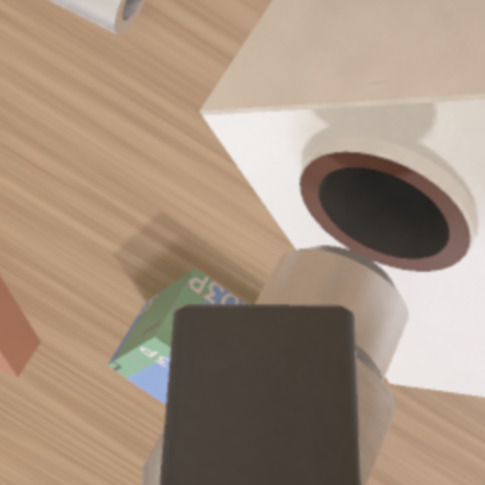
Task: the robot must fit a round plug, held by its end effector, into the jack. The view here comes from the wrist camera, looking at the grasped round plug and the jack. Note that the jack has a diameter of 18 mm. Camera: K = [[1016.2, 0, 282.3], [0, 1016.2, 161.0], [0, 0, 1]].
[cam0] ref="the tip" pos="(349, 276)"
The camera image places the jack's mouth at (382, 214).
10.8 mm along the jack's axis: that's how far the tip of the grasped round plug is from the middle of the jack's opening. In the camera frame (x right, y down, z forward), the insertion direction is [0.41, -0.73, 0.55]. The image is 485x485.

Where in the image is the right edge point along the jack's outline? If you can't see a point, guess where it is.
(446, 245)
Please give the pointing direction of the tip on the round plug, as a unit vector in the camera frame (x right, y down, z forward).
[0.41, -0.74, 0.54]
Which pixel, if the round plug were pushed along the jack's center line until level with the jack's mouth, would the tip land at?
(381, 209)
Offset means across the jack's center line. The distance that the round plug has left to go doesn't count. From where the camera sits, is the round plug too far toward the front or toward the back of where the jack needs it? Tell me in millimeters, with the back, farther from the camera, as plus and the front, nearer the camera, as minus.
-1 mm
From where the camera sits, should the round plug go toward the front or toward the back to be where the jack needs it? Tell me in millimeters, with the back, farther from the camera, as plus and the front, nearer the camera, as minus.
+1 mm
